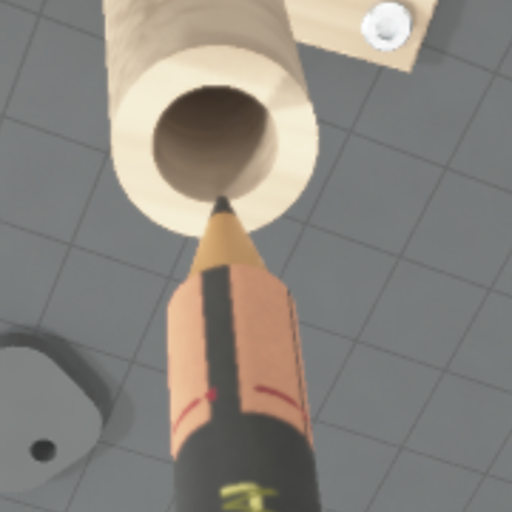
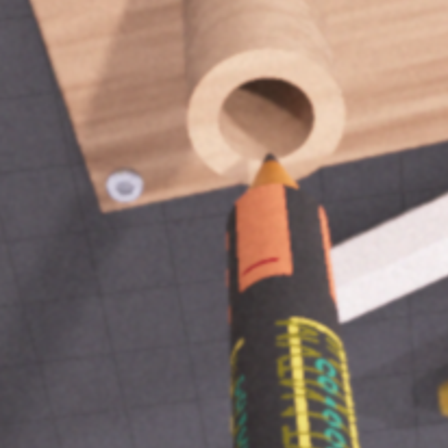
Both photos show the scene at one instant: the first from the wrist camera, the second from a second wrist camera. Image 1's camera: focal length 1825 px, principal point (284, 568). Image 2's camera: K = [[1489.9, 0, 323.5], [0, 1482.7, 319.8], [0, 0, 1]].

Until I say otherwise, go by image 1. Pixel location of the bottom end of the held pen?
(221, 200)
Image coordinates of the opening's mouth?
(215, 145)
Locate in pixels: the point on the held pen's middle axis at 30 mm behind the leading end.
(241, 429)
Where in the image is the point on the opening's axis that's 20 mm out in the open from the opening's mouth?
(232, 254)
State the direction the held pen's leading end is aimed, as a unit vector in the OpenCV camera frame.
[-0.07, -0.70, 0.72]
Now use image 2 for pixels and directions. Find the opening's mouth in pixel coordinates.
(266, 119)
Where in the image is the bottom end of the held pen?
(269, 157)
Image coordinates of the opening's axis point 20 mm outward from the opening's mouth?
(279, 216)
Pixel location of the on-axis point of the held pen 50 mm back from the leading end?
(293, 423)
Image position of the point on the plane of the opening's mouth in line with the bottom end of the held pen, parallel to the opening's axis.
(264, 114)
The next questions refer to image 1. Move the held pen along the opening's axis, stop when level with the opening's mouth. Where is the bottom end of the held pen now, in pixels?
(214, 152)
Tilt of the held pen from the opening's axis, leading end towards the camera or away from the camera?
towards
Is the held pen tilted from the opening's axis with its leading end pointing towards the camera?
yes
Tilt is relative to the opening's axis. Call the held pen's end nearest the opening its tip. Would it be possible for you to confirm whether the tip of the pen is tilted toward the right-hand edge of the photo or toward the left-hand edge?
It is tilted toward the right-hand edge.
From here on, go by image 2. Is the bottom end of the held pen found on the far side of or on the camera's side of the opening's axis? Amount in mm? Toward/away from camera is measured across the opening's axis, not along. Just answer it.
camera's side, 0.7 mm
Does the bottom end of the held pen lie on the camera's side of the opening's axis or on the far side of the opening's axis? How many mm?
camera's side, 0.7 mm
